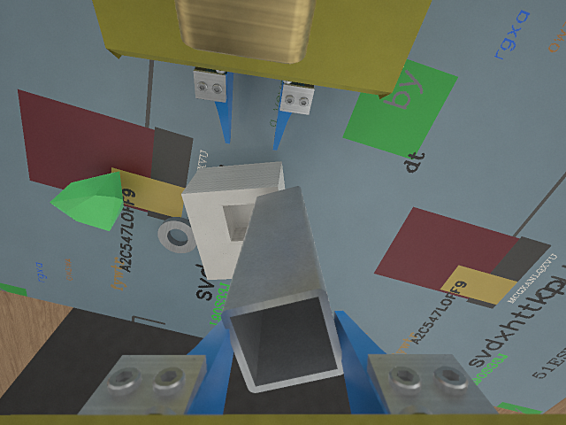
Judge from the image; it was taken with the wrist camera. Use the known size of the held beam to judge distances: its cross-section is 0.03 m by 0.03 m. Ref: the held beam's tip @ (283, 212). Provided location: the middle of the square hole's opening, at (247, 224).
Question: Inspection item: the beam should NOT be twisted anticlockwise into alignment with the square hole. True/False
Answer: True

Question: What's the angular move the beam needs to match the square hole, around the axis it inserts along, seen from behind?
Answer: 9 degrees clockwise

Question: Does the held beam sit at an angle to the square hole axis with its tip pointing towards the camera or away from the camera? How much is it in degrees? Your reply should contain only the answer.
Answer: 14 degrees away

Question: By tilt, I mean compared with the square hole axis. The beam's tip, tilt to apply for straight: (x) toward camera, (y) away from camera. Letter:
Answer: x
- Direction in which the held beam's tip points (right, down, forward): [0.00, -0.30, 0.95]
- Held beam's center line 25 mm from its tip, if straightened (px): (281, 234)
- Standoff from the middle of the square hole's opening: 11.6 mm

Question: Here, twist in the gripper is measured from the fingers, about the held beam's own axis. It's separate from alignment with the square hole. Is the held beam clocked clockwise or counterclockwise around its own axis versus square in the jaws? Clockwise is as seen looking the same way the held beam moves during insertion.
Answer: Counterclockwise

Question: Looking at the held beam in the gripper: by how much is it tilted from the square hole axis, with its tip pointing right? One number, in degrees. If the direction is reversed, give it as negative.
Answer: -1
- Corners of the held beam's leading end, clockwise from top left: (254, 197), (300, 185), (311, 227), (267, 238)

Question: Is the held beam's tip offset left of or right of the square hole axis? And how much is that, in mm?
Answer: 22.8 mm right

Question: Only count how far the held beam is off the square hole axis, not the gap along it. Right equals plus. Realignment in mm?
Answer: -22.8 mm

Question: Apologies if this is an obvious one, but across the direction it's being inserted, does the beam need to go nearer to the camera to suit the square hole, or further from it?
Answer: further

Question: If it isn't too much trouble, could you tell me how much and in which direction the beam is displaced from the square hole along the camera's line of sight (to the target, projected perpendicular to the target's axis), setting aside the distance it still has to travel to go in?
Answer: 22.4 mm toward the camera
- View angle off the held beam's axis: 18 degrees
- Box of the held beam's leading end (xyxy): [254, 185, 311, 238]
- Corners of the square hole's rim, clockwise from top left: (221, 207), (265, 204), (271, 240), (230, 243)
